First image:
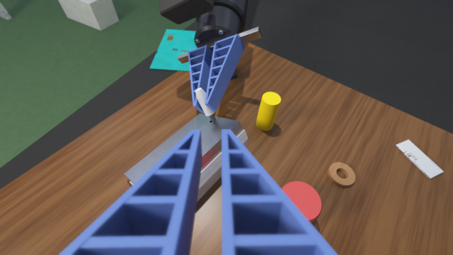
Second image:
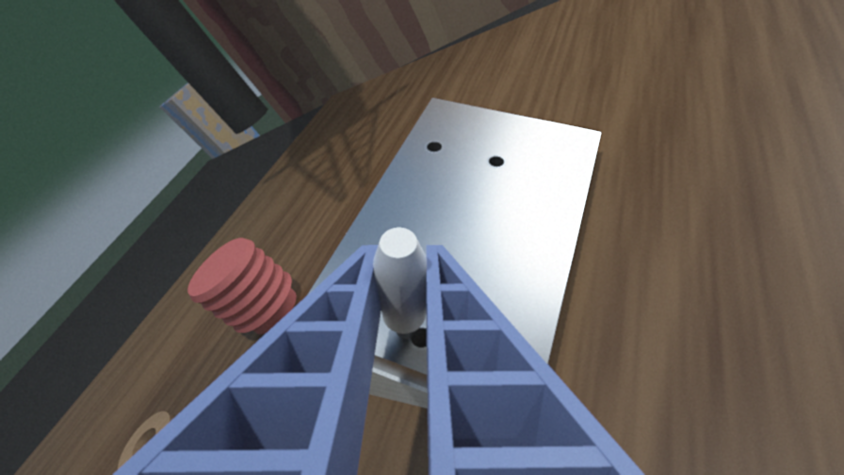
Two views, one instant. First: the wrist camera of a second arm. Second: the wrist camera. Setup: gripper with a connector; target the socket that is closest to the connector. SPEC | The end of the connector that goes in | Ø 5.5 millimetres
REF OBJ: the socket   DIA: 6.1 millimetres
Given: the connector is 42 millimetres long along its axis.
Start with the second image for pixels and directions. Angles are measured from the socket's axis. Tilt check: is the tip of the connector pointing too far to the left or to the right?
left
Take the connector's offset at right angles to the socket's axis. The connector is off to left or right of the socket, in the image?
Left
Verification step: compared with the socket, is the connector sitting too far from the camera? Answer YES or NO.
YES
